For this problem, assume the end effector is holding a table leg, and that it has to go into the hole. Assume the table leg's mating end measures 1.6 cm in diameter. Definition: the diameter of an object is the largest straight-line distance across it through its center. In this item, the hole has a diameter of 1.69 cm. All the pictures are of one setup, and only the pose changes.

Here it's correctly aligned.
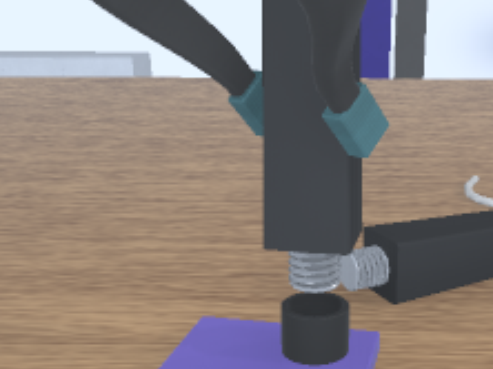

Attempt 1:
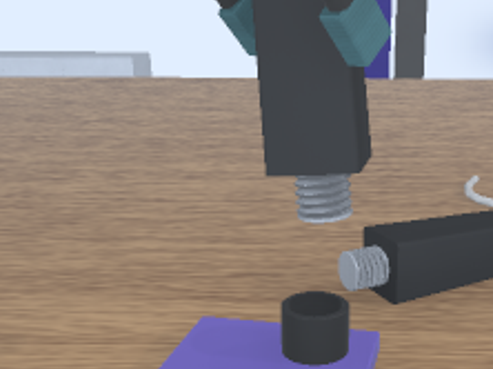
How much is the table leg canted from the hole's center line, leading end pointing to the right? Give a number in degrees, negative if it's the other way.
4.6
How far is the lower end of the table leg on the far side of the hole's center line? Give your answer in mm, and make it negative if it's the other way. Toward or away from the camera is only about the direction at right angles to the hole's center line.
-6.1
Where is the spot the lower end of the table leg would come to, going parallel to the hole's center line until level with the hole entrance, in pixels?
(325, 312)
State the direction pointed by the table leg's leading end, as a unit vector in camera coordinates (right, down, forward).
[0.08, 0.93, 0.35]

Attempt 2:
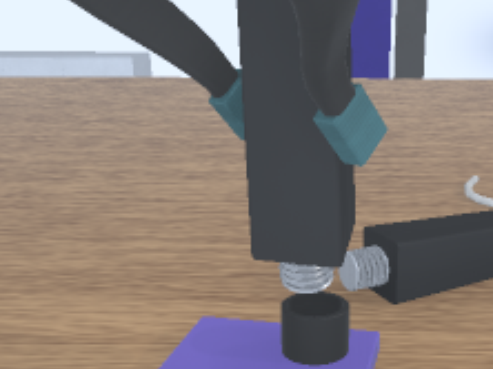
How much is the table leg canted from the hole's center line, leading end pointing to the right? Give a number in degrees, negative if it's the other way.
1.3
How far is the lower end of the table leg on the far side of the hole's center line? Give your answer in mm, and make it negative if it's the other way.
-3.7
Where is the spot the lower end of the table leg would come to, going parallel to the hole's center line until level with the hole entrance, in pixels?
(307, 309)
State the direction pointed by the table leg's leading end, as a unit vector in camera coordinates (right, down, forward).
[0.01, 0.79, 0.61]

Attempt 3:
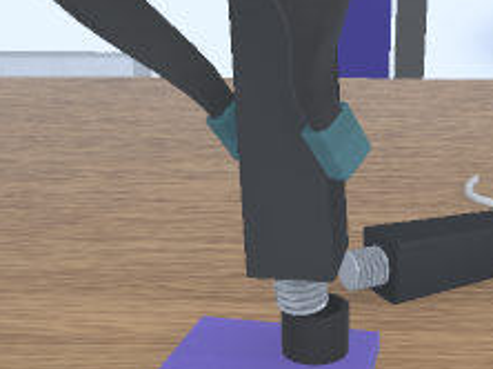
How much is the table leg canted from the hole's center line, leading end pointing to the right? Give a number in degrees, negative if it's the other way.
2.4
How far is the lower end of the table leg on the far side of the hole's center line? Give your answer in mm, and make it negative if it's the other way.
-3.9
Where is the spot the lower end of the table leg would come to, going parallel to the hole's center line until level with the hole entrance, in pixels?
(302, 309)
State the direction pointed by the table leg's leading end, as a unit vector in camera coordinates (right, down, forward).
[0.04, 0.88, 0.48]

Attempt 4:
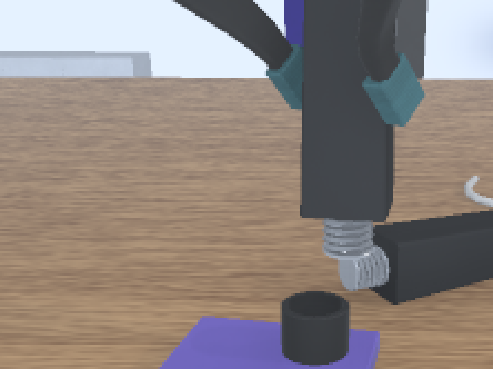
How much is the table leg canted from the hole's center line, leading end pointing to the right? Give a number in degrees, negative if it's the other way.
0.0
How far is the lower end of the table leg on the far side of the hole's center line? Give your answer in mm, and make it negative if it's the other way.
10.3
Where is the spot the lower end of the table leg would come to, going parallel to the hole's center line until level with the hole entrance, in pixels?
(347, 291)
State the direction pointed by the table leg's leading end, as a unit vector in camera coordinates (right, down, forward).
[0.00, 0.92, 0.38]

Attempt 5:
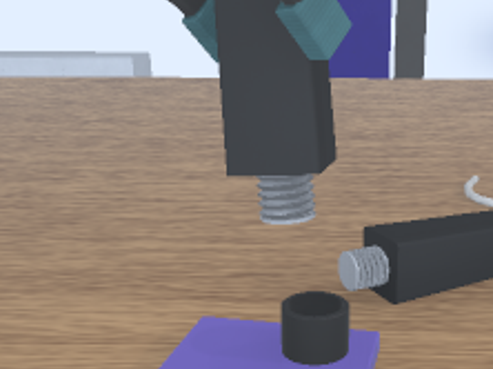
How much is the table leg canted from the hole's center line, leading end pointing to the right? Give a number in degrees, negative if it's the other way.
3.4
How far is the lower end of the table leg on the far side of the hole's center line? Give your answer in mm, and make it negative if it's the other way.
-7.5
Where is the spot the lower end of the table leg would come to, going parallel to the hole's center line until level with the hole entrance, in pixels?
(290, 315)
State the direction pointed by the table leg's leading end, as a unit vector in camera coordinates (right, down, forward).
[0.06, 0.94, 0.33]

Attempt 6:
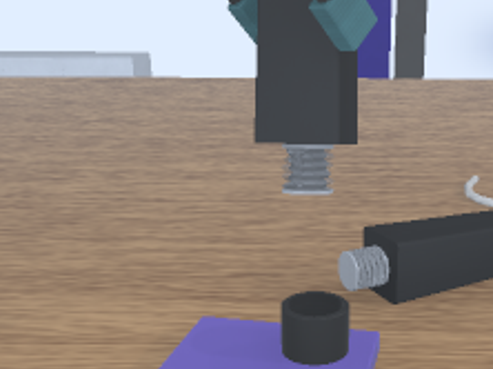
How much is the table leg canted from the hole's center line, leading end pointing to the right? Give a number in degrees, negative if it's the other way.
-1.0
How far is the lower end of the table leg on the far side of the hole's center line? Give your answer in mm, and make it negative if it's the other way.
8.4
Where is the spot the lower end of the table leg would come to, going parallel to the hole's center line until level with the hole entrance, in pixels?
(308, 293)
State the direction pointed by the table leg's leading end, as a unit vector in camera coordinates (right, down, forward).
[-0.01, 0.98, 0.19]

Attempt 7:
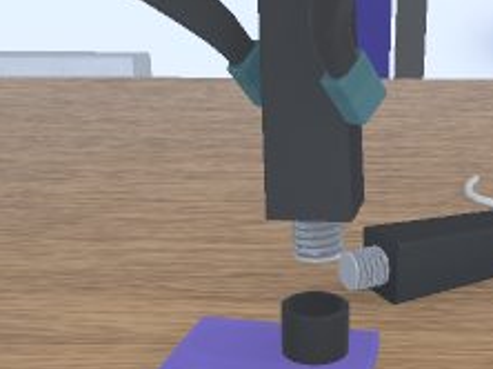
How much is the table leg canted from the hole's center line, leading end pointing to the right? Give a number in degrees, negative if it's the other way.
2.1
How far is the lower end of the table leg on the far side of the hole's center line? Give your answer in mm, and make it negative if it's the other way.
4.1
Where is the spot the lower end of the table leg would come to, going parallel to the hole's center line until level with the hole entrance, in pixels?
(319, 298)
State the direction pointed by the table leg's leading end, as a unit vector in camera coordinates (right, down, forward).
[0.03, 0.93, 0.37]
